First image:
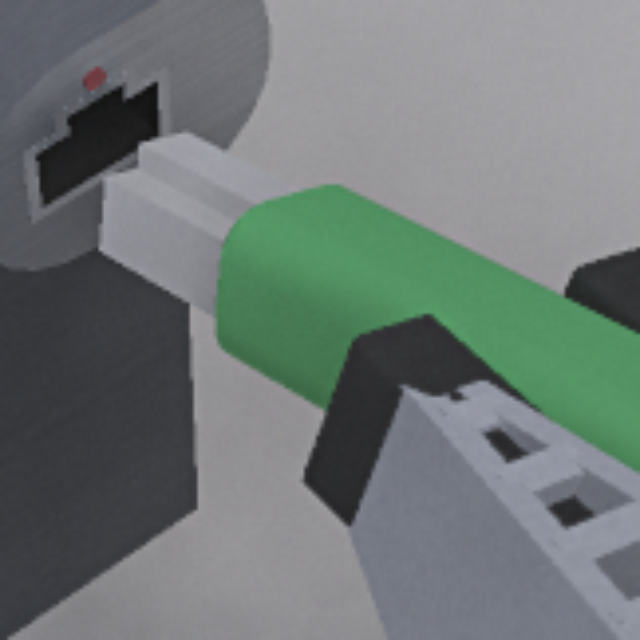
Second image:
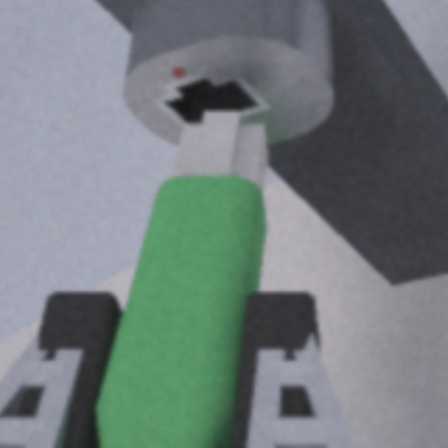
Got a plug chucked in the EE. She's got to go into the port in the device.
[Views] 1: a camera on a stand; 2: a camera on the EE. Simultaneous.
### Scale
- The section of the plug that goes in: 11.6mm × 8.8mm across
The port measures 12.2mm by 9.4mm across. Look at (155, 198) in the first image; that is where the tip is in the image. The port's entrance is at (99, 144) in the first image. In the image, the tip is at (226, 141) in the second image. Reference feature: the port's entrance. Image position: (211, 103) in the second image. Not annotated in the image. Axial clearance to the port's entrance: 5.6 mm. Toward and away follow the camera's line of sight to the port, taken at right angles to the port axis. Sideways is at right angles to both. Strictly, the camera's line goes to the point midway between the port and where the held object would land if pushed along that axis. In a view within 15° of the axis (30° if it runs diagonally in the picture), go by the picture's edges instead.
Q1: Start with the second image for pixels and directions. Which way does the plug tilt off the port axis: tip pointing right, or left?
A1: Right
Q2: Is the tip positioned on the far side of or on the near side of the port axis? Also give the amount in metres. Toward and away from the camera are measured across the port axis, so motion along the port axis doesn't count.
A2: Far side, 0.001 m
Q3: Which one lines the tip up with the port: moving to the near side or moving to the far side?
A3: Near side
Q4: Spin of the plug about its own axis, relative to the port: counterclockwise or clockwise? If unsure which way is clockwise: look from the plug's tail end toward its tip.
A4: Clockwise
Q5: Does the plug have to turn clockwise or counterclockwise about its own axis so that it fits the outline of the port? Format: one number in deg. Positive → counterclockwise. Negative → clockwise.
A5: 24
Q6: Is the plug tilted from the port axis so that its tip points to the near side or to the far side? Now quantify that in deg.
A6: Far side, 18°
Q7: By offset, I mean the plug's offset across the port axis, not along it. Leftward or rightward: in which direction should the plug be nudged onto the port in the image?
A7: Leftward
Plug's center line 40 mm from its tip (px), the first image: (524, 399)
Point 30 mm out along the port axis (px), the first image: (336, 384)
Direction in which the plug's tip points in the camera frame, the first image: [-0.63, -0.34, 0.70]
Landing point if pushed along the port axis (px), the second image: (228, 110)
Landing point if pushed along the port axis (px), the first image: (113, 156)
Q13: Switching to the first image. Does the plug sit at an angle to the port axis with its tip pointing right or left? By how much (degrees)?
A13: Left, 12°
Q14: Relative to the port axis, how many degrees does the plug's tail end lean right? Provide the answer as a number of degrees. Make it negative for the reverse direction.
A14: 12
